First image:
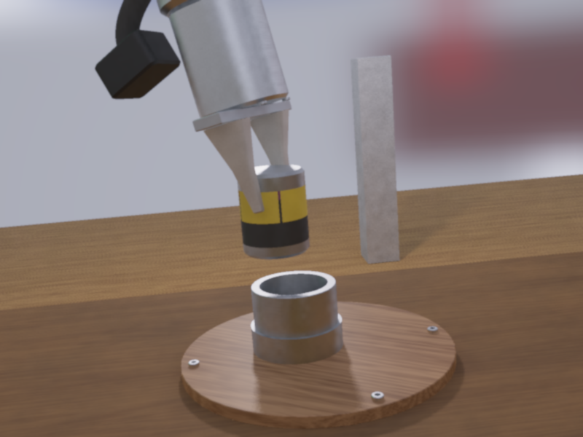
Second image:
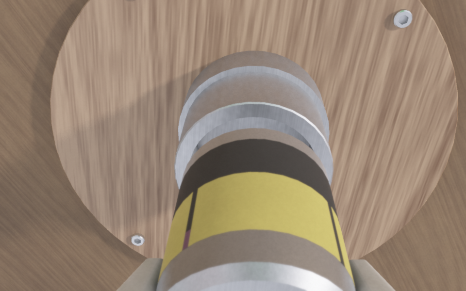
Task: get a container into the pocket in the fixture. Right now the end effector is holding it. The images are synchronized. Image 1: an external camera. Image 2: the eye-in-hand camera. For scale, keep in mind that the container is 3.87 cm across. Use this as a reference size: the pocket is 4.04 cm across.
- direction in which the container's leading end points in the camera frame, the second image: [0.04, -0.51, 0.86]
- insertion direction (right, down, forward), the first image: [0.07, 0.97, 0.21]
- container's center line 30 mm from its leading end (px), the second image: [255, 272]
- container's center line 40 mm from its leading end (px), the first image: [271, 183]
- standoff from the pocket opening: 19 mm
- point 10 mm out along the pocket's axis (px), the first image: [292, 267]
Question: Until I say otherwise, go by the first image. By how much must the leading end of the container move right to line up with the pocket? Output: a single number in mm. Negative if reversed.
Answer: 8
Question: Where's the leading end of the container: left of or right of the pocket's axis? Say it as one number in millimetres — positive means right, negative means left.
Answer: -8
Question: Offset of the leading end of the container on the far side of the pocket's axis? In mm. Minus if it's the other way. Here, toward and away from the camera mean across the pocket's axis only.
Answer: 4
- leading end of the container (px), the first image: [276, 251]
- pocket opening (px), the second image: [253, 174]
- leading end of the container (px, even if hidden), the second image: [254, 187]
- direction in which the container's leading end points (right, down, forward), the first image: [0.07, 0.97, 0.21]
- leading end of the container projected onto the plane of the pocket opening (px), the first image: [279, 282]
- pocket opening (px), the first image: [293, 283]
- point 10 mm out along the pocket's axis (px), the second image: [253, 193]
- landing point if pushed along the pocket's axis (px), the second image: [254, 150]
